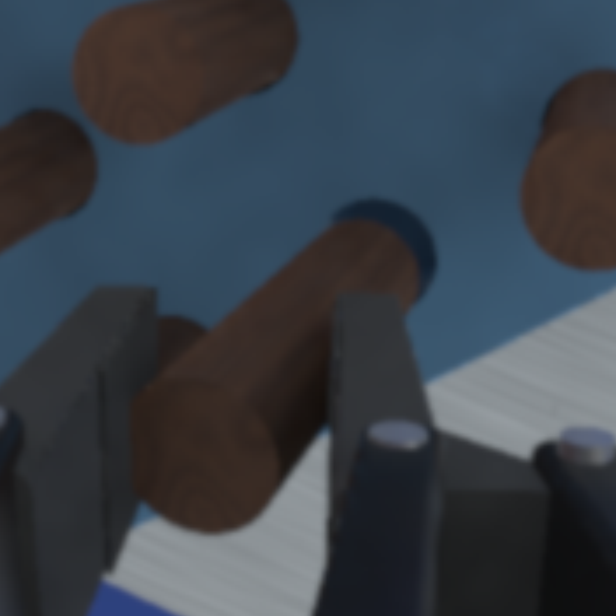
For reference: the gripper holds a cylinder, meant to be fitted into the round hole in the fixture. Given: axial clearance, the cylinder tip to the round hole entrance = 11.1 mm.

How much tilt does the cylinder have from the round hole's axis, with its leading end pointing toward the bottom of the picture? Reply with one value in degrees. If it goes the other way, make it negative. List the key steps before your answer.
Leading end at (360,277)
50 mm back along its center line: (256,391)
If it were straight, that would be at (272,400)
The difference has a component of 7.6 px toward the top of the picture
At about 7.43 px/mm, that's 7.6 / 7.43 = 1.0 mm
Its tail end leans asin(1.0 / 50) = 1° that way, so its leading end points toward the bottom of the picture
Answer: 1
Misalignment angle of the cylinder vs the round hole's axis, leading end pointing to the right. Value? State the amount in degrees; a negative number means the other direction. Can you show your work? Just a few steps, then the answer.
Leading end at (360,277)
50 mm back along its center line: (256,391)
If it were straight, that would be at (272,400)
The difference has a component of 15.7 px to the left
At about 7.79 px/mm, that's 15.7 / 7.79 = 2.0 mm
Its tail end leans asin(2.0 / 50) = 2° that way, so its leading end points to the right
Answer: 2
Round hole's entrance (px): (376,257)
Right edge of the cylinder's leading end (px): (418,281)
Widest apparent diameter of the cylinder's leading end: 119 px
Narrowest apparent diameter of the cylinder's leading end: 109 px
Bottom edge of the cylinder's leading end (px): (360,333)
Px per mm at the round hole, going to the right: 5.8
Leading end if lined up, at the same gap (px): (362,277)
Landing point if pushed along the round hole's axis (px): (375,257)
